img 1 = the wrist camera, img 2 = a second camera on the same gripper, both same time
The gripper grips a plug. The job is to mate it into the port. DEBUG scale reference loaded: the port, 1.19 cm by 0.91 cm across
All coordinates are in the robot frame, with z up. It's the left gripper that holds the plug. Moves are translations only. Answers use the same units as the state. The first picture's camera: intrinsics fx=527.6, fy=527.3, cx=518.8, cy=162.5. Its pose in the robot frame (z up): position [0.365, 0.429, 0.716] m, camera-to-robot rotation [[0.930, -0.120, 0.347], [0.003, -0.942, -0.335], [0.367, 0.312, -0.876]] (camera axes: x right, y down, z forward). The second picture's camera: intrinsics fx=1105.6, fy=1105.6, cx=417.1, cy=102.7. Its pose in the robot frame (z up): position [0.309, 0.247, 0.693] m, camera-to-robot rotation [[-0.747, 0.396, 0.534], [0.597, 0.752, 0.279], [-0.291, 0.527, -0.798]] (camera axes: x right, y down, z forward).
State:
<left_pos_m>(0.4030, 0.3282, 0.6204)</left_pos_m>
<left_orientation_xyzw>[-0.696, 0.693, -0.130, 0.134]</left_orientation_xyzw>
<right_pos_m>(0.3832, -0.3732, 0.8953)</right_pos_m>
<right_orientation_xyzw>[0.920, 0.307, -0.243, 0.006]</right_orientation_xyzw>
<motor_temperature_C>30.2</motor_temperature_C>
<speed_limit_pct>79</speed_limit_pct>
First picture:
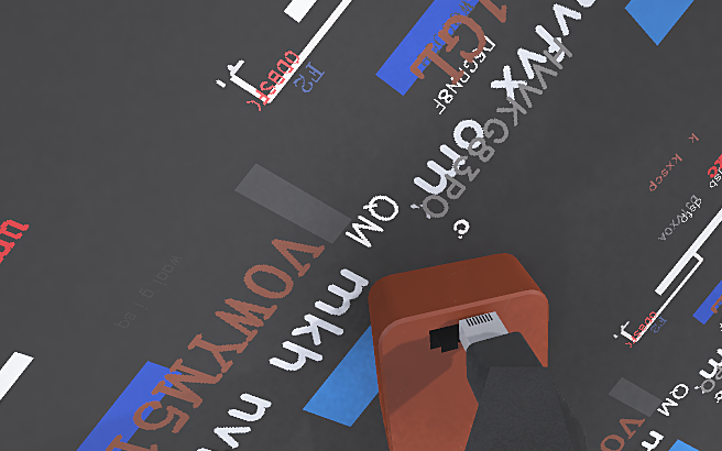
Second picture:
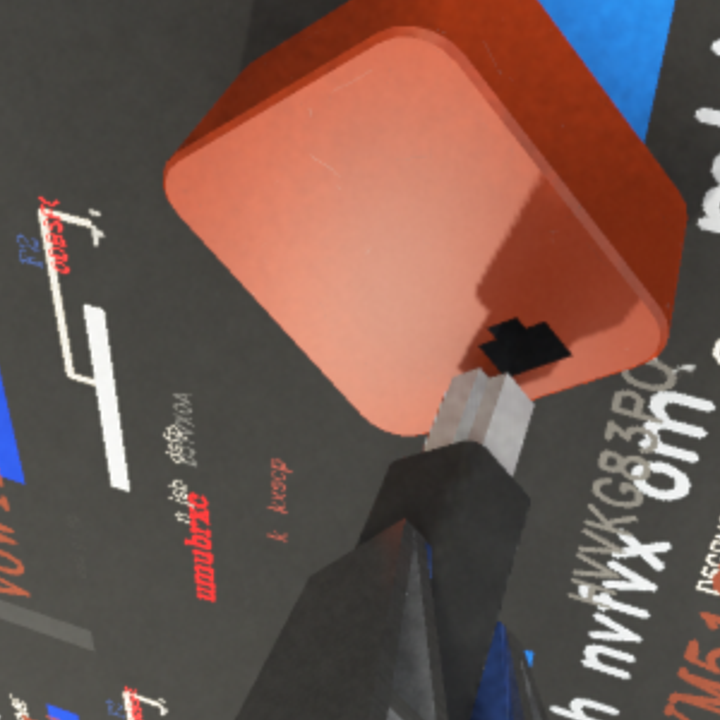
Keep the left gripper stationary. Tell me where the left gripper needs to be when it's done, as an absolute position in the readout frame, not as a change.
(0.4030, 0.3282, 0.6204)
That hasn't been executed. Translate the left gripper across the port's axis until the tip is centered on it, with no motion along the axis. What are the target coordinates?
(0.3948, 0.3246, 0.6204)
